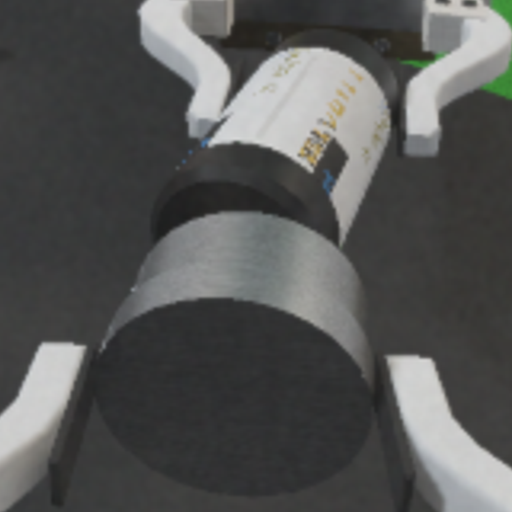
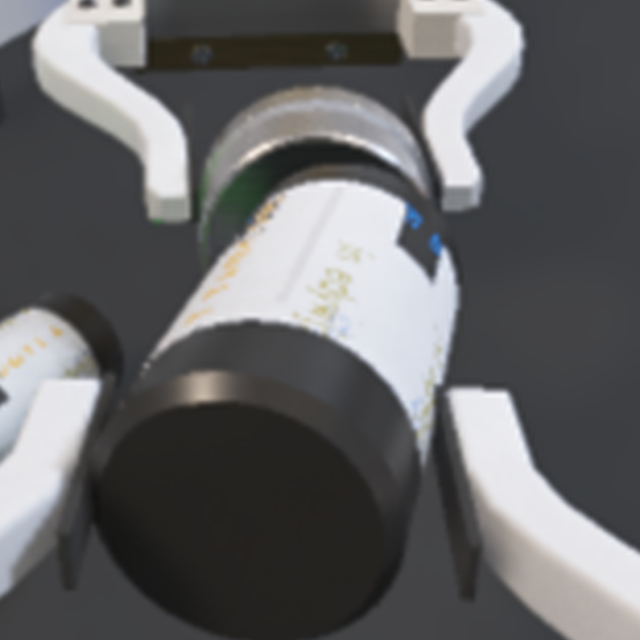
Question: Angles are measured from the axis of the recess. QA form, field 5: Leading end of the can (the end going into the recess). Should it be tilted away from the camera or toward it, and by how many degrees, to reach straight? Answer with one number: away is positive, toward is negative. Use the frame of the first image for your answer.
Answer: -2°

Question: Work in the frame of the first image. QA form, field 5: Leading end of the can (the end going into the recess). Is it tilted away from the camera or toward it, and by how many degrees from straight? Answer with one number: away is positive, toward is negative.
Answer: 2°

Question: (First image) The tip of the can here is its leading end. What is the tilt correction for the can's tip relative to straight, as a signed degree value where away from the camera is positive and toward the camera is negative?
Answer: -2°

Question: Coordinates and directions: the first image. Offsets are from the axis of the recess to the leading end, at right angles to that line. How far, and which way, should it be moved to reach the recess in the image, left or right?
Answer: 5 mm right

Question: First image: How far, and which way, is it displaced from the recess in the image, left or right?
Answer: 5 mm left

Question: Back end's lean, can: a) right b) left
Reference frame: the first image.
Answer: a

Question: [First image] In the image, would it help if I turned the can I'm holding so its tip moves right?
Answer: Yes

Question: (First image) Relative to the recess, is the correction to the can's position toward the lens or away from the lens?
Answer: Away from the lens

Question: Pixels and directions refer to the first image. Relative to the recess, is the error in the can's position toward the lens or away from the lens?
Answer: Toward the lens

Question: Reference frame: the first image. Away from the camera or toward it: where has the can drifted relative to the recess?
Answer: Toward it
